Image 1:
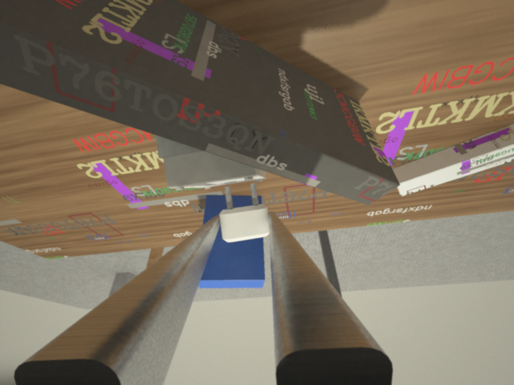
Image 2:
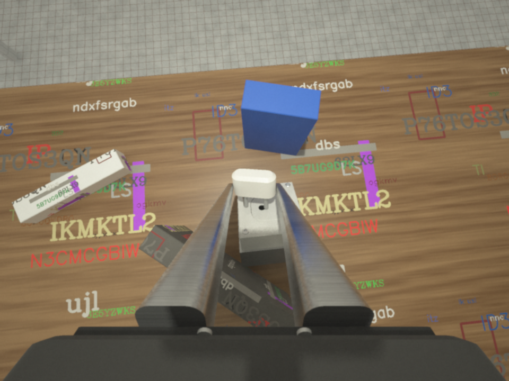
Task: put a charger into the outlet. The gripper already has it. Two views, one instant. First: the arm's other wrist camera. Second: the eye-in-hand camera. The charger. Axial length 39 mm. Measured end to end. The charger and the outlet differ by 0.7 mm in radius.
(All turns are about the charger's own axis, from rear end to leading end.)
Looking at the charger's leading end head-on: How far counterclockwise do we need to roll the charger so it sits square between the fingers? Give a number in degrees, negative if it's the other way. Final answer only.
-10
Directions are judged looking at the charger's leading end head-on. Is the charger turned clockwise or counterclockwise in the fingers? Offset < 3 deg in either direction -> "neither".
counterclockwise
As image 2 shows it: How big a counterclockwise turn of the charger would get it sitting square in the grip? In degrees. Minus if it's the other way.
10
